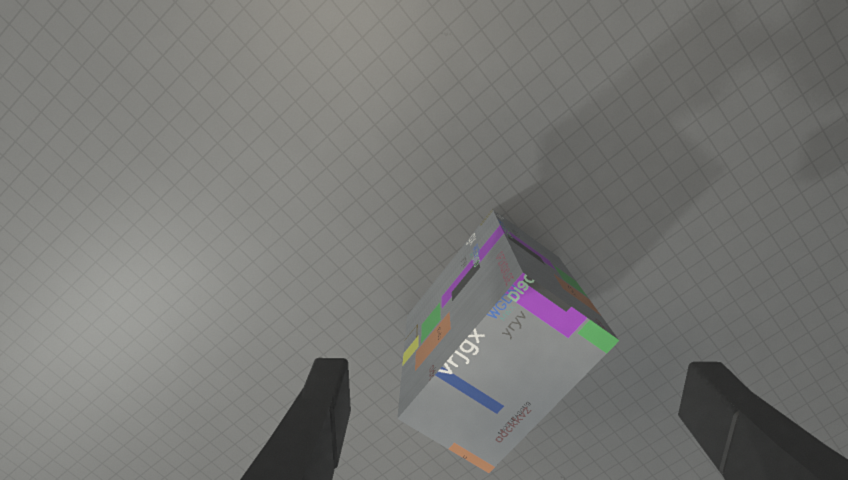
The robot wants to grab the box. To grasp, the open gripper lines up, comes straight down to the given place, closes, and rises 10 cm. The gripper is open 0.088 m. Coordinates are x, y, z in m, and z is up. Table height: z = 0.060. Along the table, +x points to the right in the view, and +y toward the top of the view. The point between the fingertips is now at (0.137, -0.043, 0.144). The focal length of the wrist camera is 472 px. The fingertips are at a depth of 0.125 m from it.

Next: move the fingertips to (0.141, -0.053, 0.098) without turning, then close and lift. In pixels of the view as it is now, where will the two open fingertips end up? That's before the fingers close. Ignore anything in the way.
(382, 330) and (624, 332)

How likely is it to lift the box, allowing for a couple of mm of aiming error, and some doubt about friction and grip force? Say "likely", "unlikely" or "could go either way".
likely

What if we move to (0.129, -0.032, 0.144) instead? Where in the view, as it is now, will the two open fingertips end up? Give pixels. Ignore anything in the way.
(316, 347) and (658, 350)

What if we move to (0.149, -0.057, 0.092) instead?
(403, 333) and (636, 336)
